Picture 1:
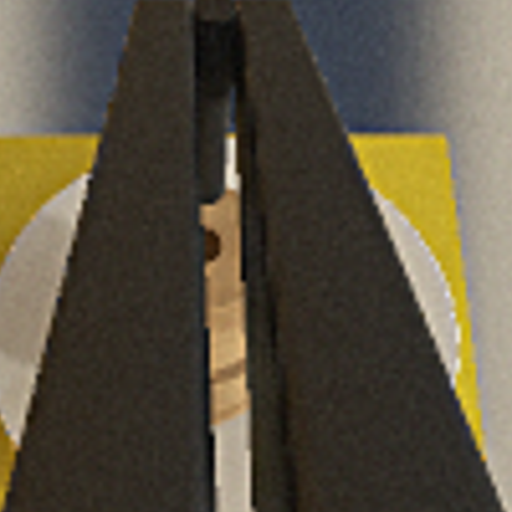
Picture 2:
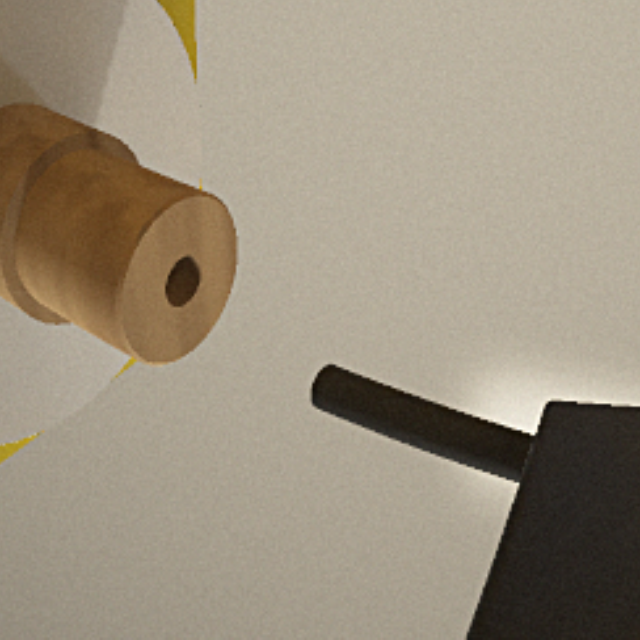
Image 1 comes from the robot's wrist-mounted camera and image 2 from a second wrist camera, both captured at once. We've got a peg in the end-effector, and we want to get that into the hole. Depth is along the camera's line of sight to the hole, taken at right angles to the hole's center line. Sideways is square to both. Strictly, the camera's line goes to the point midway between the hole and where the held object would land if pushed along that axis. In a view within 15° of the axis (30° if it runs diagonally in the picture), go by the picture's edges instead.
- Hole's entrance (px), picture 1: (198, 244)
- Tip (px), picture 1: (205, 190)
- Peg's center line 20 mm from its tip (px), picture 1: (211, 84)
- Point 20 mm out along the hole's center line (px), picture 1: (202, 155)
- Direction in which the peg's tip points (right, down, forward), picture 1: [0.00, 0.62, 0.78]
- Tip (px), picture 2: (321, 385)
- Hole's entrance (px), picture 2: (183, 281)
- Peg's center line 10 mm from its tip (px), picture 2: (424, 424)
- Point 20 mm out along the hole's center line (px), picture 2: (347, 350)
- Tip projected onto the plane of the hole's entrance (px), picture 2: (150, 306)
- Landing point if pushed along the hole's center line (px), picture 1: (201, 280)
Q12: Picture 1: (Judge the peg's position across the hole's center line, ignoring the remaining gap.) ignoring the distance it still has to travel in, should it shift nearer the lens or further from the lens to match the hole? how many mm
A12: further from the lens, 5.2 mm
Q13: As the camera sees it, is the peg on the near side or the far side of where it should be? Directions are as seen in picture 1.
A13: the near side
